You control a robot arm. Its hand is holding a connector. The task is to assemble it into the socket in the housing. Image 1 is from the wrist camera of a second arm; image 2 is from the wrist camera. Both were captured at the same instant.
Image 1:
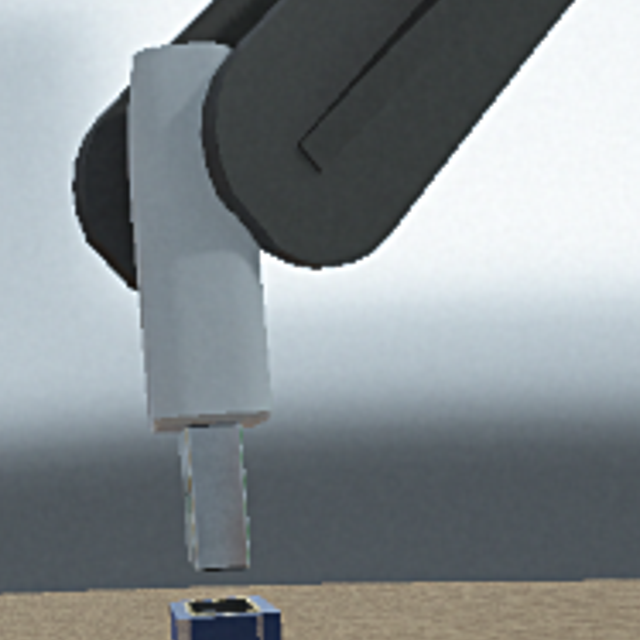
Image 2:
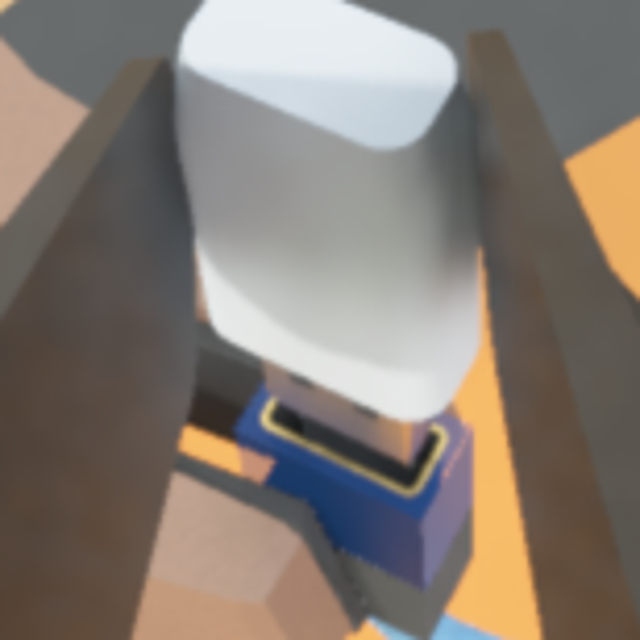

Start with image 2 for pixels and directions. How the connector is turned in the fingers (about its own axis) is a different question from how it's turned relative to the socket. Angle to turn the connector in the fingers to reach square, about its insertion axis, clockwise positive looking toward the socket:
-32°
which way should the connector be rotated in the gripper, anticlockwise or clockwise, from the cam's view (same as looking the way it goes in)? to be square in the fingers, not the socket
anticlockwise
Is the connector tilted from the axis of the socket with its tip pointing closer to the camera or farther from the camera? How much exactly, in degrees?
0°
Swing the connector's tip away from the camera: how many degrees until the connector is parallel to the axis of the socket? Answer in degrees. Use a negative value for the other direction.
0
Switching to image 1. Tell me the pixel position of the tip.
(218, 566)
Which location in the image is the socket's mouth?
(221, 606)
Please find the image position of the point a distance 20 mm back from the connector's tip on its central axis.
(200, 334)
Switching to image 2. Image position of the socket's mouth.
(354, 428)
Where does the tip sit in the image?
(352, 406)
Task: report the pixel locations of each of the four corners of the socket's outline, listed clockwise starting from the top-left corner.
(297, 365), (444, 435), (412, 493), (263, 421)
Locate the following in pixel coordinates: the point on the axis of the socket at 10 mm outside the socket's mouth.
(348, 364)
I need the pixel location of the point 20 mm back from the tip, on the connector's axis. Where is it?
(338, 266)
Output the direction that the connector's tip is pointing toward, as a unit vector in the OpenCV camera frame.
[0.02, 0.64, 0.77]
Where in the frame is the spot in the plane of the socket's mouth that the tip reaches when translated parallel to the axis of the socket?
(354, 427)
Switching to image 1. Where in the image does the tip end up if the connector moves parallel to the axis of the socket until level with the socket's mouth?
(221, 606)
